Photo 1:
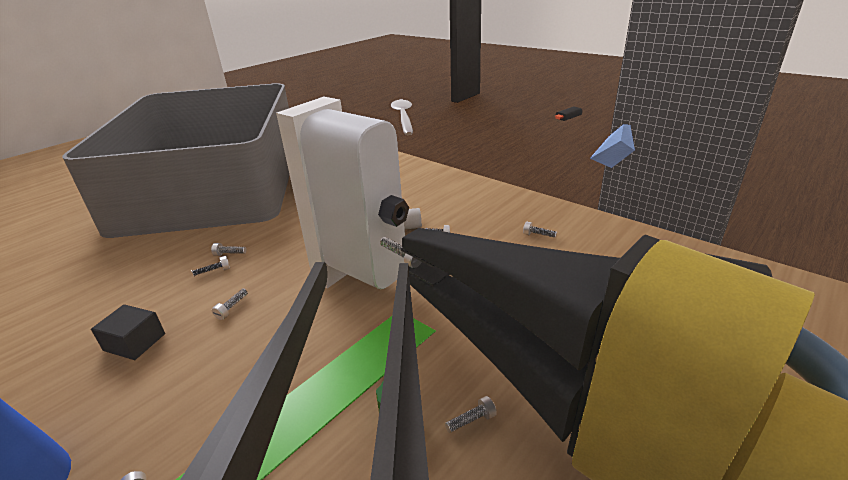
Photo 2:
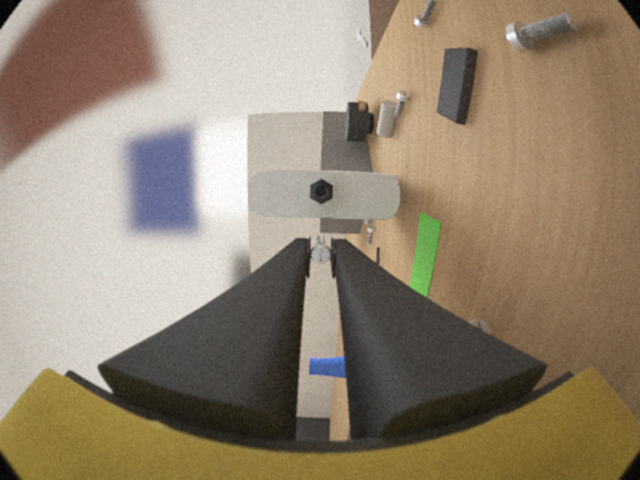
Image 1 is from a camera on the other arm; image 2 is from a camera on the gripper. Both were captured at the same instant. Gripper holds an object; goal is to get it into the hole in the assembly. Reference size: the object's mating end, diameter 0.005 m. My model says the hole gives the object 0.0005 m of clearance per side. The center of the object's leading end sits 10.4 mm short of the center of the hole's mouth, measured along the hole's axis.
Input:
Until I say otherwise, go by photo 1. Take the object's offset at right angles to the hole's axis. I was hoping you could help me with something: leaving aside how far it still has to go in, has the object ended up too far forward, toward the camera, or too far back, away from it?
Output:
forward

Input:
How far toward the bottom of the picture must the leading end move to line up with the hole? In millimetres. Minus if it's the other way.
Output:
-17

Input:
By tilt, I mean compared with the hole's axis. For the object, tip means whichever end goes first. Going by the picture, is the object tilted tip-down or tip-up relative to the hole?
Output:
tip-up

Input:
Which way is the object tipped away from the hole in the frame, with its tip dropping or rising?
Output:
rising
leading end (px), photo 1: [383, 241]
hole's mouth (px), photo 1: [400, 213]
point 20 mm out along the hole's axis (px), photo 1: [430, 223]
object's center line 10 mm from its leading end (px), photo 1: [397, 248]
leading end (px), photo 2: [320, 239]
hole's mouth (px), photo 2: [321, 191]
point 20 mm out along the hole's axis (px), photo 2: [320, 192]
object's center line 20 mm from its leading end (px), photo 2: [320, 252]
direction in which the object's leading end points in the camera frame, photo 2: [-0.01, -0.32, 0.95]
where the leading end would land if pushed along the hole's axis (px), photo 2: [320, 235]
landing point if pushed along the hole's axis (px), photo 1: [367, 235]
